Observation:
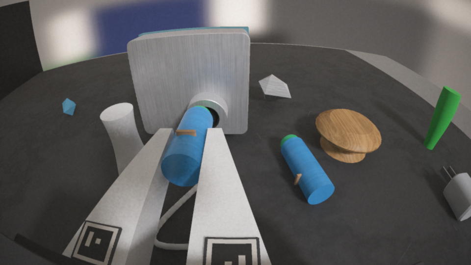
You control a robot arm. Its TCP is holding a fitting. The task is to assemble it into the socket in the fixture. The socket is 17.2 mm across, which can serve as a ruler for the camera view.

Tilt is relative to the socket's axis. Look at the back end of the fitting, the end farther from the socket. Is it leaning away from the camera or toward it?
Toward it

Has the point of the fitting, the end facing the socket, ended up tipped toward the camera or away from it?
Away from it

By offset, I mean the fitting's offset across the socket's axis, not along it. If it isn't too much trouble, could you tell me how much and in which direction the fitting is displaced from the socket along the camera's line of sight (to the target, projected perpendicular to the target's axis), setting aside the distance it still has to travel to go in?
3 mm toward the camera

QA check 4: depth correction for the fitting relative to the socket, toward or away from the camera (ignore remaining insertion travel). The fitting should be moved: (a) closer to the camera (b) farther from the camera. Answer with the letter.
b

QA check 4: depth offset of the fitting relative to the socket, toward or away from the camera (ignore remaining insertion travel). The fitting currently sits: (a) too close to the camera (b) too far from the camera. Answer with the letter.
a

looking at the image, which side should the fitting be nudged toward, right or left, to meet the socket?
right

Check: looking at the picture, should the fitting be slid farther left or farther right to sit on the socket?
Farther right

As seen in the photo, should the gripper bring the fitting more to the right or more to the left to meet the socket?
It should bring it more to the right.
